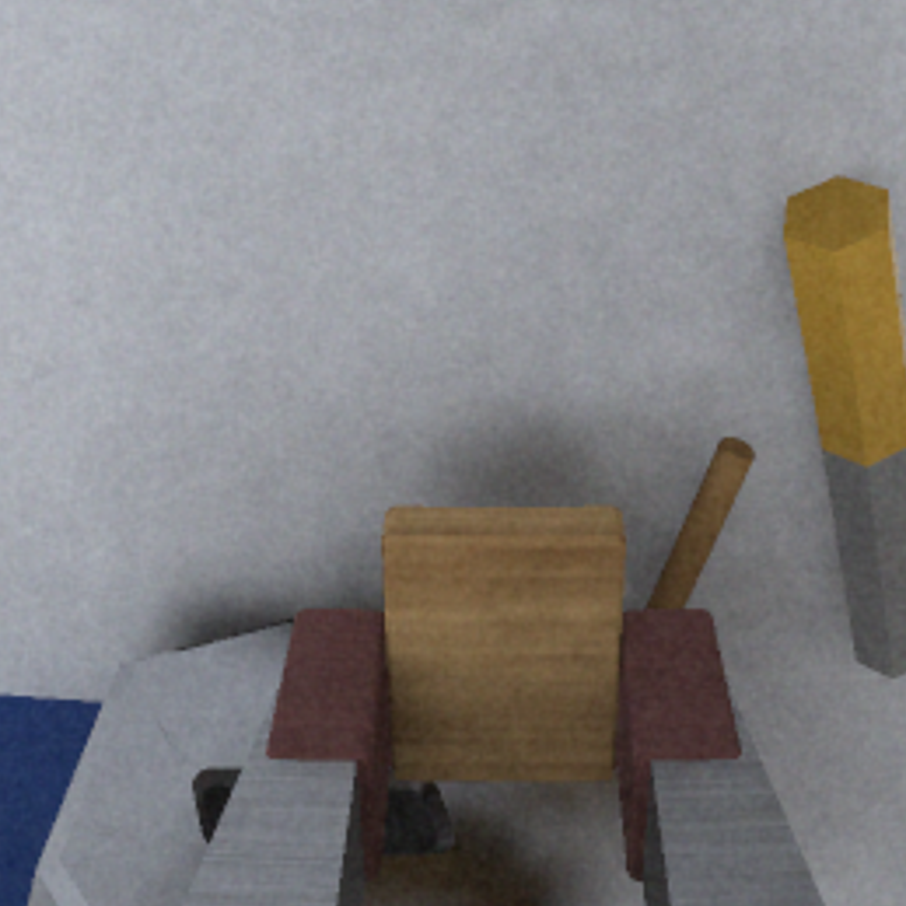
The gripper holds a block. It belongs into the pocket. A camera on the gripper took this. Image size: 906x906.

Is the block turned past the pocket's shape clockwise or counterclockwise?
clockwise
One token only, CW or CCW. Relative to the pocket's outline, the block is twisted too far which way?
CW
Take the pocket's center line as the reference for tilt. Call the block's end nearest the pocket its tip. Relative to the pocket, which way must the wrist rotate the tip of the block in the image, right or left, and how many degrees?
Left, 21 degrees
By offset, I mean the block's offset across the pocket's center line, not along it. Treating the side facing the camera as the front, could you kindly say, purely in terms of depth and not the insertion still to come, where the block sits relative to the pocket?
Behind it
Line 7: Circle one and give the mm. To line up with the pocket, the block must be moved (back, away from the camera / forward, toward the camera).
Forward, toward the camera, 11.2 mm
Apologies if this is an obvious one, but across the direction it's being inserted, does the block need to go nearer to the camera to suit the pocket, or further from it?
nearer
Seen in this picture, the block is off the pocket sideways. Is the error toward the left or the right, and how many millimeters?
Toward the right, 13.4 mm
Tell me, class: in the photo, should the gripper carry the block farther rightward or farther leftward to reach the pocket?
It should carry it farther leftward.
